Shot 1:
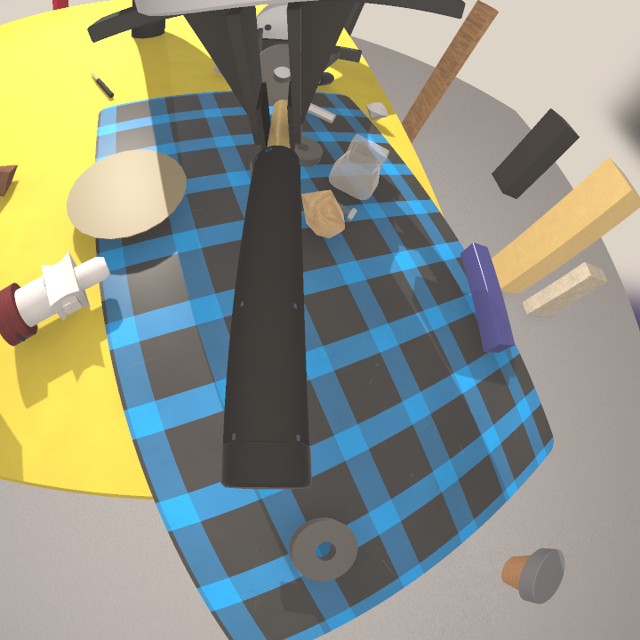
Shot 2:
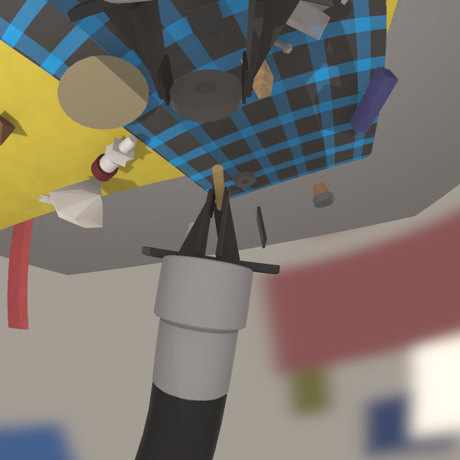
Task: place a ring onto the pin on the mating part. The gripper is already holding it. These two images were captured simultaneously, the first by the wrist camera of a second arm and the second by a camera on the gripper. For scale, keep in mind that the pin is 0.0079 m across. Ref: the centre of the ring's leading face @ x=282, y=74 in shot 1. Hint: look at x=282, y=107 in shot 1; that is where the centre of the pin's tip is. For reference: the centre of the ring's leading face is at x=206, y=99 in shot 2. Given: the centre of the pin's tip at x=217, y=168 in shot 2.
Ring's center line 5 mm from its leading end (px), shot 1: x=282, y=72
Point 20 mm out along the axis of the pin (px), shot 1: x=283, y=93
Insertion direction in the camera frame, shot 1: [0.04, 0.86, -0.51]
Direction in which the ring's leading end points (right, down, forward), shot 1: [-0.01, 0.91, -0.41]
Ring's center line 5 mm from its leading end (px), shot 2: x=206, y=92
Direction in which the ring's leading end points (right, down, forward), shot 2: [0.00, 0.32, 0.95]
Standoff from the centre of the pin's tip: 57.0 mm
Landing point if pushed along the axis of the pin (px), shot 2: x=214, y=168
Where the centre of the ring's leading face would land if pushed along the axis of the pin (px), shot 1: x=277, y=107
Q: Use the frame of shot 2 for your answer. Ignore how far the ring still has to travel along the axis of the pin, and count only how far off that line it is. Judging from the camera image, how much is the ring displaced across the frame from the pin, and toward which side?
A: 2.2 mm toward the left
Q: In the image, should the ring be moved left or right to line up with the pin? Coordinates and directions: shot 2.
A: Right
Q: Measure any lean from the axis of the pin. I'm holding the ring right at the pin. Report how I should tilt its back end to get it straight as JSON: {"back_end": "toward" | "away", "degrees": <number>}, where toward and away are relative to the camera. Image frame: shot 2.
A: {"back_end": "away", "degrees": 7.5}
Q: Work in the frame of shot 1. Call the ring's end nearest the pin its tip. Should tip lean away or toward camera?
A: toward
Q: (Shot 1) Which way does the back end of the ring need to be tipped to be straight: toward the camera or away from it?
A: The back end needs to be tipped away from the camera.
